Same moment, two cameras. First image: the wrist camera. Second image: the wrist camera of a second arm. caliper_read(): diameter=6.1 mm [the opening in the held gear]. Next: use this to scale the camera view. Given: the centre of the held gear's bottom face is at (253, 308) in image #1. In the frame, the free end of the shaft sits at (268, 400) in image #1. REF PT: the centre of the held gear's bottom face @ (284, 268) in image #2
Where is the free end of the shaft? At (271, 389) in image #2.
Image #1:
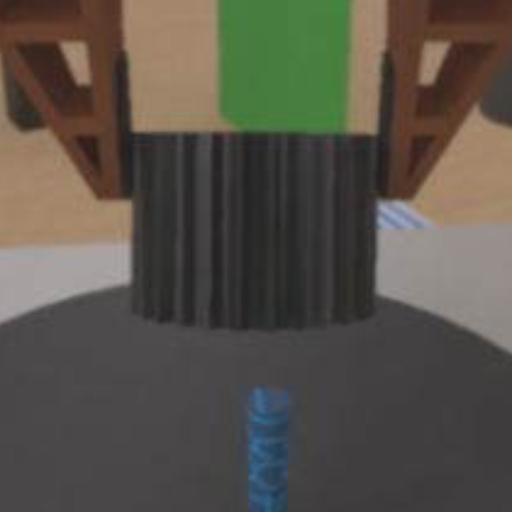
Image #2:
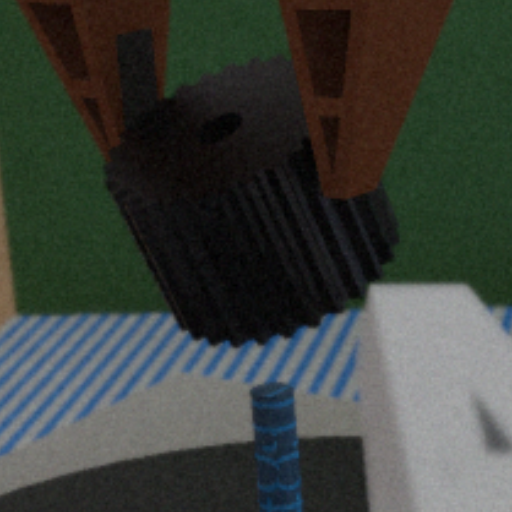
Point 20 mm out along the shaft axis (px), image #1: (269, 274)
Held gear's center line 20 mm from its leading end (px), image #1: (255, 149)
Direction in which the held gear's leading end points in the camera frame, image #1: [-0.01, 1.00, 0.01]
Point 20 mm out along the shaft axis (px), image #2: (260, 239)
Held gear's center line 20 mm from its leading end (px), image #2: (225, 141)
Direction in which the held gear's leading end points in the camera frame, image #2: [0.42, 0.74, 0.53]
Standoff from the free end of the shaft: 16 mm
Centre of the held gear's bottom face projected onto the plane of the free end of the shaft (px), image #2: (292, 388)
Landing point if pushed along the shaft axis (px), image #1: (253, 409)
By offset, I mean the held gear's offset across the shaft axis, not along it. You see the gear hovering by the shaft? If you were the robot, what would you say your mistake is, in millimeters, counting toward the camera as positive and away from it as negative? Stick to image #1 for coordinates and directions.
+2 mm
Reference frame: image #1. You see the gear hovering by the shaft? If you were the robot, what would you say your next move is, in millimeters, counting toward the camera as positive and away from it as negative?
-2 mm
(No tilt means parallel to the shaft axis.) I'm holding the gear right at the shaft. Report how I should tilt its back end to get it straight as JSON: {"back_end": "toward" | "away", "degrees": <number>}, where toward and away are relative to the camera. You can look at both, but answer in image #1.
{"back_end": "toward", "degrees": 25}
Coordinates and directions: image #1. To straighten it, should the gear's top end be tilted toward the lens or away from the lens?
Toward the lens, 25 degrees.
